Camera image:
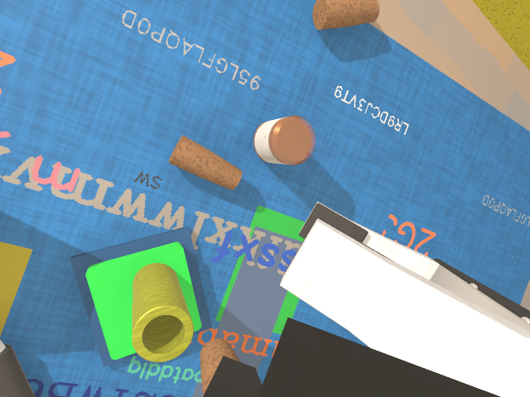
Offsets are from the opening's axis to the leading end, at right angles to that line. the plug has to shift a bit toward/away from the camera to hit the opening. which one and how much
toward, 11.0 mm
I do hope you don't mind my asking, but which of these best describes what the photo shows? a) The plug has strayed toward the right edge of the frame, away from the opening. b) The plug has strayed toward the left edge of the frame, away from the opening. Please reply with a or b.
a
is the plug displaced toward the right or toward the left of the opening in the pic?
toward the right
